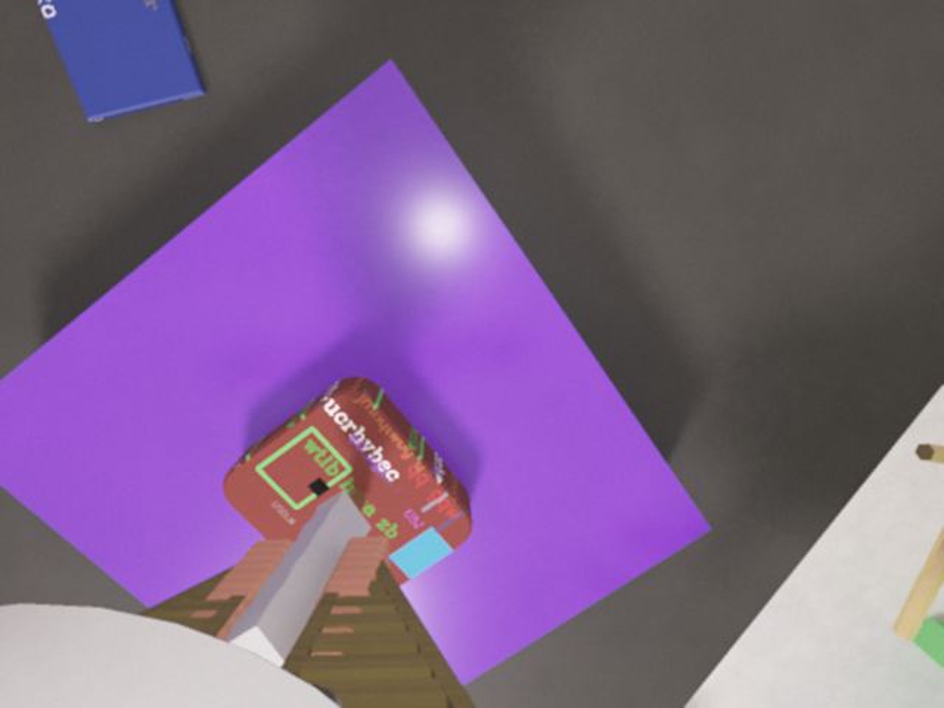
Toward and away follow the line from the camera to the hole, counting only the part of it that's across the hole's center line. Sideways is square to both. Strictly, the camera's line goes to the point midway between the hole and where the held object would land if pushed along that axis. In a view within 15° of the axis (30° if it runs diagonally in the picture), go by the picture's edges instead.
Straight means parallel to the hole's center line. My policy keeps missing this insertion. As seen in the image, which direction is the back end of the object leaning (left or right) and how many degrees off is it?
Left, 7 degrees
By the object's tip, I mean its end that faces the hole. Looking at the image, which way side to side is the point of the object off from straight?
Right
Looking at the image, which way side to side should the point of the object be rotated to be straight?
Left
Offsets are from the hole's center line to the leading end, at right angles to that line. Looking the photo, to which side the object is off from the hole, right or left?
Right
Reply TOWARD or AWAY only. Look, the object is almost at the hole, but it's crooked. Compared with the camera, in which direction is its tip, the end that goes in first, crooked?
AWAY
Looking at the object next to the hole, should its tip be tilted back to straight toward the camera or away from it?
Its tip should be tilted back toward the camera.
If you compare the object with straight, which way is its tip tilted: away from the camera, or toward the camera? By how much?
Away from the camera, 5 degrees
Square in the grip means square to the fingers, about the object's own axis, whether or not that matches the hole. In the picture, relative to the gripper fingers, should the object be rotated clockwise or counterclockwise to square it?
It should be rotated clockwise.
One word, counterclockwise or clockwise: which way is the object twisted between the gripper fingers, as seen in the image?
counterclockwise
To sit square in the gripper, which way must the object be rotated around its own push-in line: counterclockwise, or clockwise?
It must be rotated clockwise, by 30 degrees.
